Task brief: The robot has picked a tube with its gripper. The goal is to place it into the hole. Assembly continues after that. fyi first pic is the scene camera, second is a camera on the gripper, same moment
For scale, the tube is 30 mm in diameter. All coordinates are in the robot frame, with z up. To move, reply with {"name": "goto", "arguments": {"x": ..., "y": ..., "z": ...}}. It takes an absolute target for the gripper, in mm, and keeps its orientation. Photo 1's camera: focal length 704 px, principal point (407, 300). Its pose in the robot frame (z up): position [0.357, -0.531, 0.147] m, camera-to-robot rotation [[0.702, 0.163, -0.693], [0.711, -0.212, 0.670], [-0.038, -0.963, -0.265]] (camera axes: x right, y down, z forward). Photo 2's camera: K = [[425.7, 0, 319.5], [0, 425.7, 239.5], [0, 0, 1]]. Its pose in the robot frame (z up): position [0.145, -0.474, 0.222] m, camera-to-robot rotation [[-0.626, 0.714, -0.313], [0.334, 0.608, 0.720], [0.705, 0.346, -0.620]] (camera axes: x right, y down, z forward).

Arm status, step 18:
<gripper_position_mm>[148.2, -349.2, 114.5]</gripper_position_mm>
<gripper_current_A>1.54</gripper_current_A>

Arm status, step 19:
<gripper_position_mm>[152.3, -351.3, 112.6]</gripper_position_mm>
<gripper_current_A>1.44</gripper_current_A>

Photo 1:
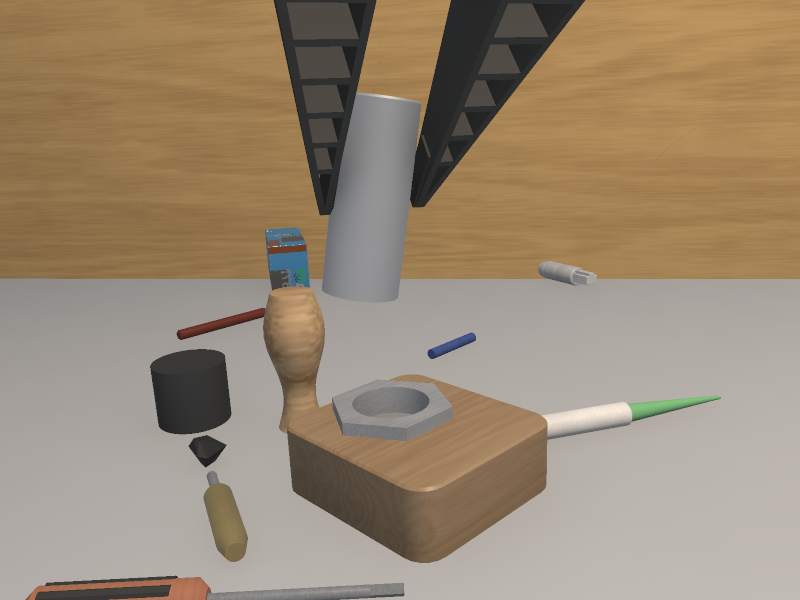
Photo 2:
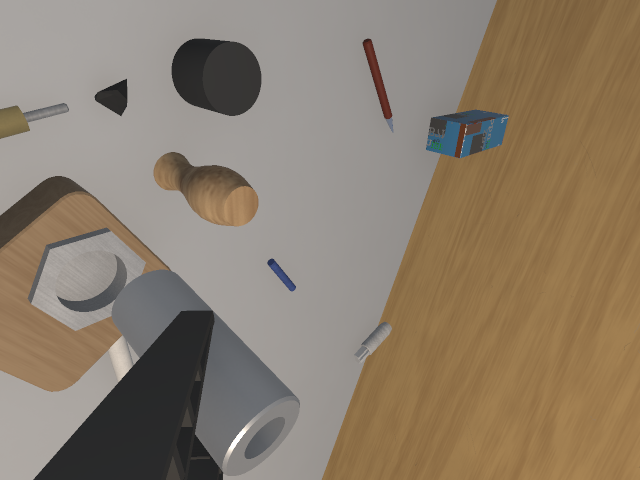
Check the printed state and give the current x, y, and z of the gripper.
[152.3, -351.3, 112.6]
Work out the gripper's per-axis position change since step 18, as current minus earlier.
[4.1, -2.1, -1.9]
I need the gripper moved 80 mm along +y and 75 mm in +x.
{"name": "goto", "arguments": {"x": 227.3, "y": -271.3, "z": 112.6}}
